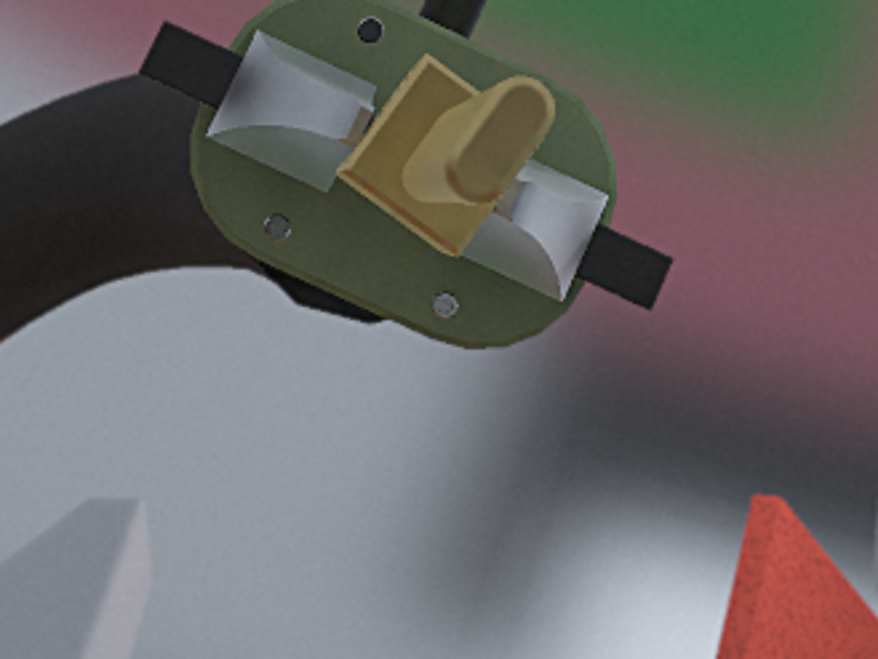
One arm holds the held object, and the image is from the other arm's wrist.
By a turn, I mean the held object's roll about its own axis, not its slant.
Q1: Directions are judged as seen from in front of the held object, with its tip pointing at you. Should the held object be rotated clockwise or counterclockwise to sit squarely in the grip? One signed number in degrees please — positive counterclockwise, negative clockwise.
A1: 11
